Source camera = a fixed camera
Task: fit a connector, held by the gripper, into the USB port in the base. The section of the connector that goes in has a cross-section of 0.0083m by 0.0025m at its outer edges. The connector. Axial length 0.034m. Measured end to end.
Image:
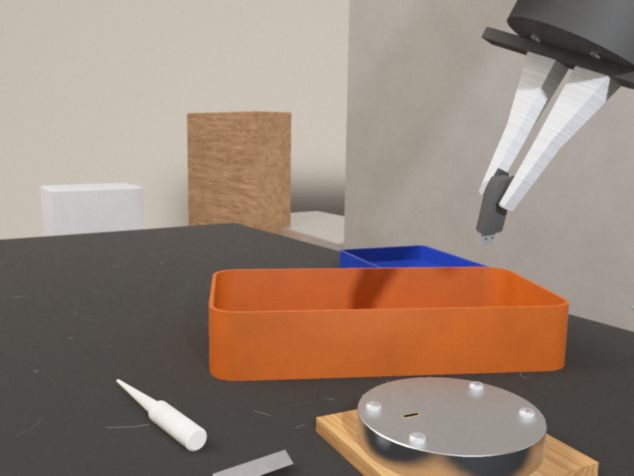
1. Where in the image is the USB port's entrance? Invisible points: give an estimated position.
(411, 415)

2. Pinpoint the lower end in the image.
(485, 243)

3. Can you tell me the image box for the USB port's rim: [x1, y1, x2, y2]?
[402, 412, 419, 417]

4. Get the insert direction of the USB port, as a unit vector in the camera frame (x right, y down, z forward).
[-0.02, 0.99, 0.16]

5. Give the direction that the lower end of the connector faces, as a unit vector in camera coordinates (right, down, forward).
[-0.10, 0.89, 0.44]

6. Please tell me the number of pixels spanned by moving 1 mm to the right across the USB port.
2.2

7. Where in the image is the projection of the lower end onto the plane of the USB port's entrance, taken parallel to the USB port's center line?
(477, 396)

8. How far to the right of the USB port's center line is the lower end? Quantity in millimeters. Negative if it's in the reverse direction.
31

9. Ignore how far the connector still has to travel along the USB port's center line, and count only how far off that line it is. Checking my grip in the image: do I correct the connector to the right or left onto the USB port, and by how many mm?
Left, 31 mm

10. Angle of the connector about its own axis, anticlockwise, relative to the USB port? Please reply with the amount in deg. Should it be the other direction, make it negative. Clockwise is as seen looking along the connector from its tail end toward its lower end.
2

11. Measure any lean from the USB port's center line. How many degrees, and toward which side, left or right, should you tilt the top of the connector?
8 degrees, left

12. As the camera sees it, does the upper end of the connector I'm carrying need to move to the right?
No

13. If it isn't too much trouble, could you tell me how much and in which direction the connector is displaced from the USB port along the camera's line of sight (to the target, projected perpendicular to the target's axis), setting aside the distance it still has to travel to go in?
30 mm away from the camera

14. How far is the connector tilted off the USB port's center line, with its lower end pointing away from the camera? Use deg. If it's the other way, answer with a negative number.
15

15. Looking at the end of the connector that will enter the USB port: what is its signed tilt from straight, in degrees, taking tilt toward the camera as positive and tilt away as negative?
-15°
